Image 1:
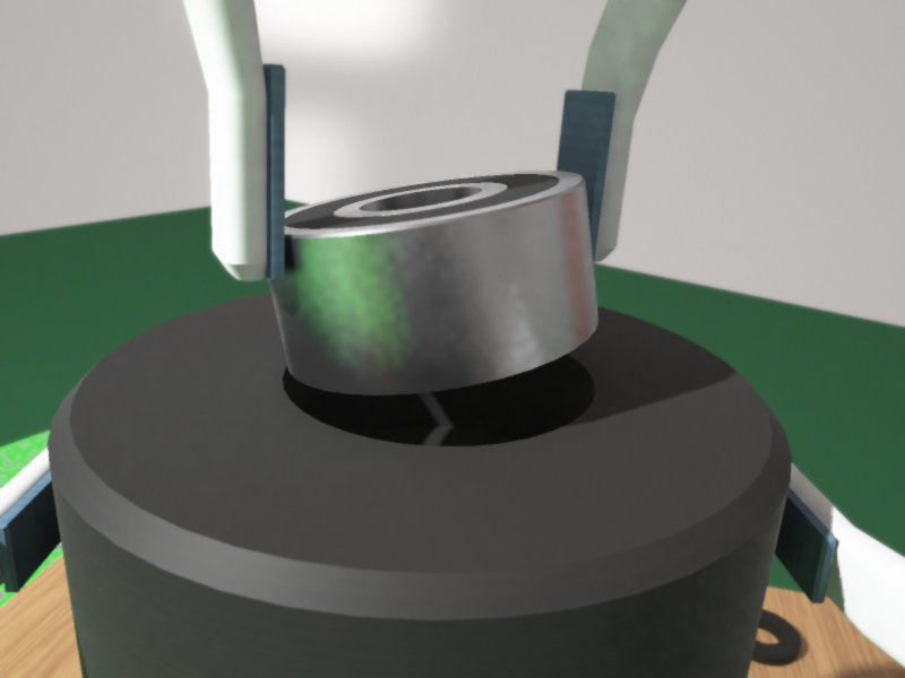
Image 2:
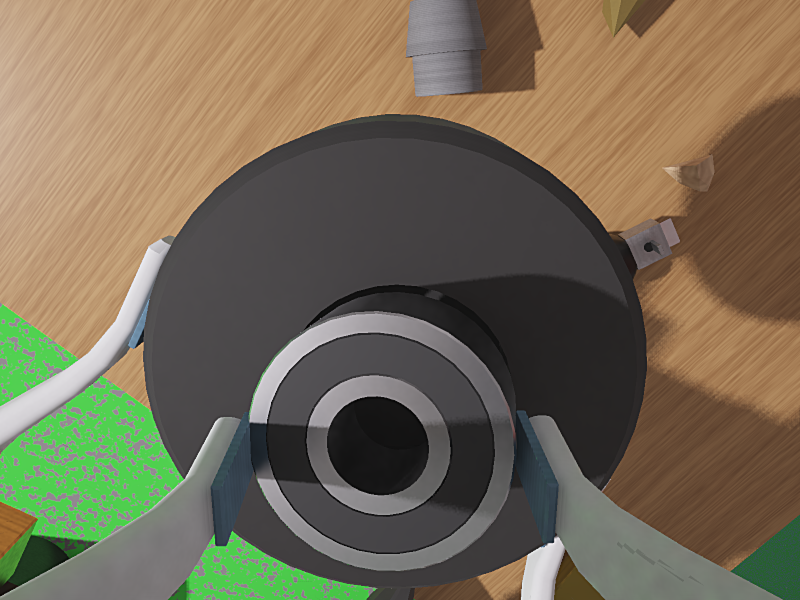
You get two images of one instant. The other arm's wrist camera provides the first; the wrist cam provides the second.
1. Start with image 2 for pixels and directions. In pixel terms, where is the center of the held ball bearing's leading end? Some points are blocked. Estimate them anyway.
[397, 407]

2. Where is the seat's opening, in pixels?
[397, 394]

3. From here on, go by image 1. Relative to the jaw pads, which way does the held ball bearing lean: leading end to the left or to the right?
right

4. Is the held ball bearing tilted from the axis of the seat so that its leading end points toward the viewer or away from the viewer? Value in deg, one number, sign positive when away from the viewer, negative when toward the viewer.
-2

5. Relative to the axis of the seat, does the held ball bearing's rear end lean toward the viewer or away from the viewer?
away

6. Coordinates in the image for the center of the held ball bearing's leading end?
[441, 334]

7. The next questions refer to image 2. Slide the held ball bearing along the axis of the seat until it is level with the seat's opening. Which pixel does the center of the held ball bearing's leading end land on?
[398, 393]

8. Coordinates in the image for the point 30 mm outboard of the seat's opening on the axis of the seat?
[391, 492]

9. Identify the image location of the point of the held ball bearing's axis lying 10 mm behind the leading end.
[386, 428]

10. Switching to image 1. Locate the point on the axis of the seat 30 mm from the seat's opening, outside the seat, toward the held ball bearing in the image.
[449, 130]

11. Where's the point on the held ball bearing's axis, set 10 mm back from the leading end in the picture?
[429, 255]

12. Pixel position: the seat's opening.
[439, 373]

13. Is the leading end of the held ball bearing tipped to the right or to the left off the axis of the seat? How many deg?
right, 11°

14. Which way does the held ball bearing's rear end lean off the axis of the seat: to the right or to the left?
left

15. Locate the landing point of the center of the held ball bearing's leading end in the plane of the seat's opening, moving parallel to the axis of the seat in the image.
[440, 373]

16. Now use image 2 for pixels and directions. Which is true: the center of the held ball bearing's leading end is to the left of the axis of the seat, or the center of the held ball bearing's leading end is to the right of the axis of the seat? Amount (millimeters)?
right, 0.1 mm

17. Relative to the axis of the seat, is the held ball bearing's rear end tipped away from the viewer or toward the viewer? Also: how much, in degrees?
toward, 7°

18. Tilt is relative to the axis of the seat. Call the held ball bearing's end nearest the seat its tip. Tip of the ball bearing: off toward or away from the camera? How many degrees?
Away, 7°
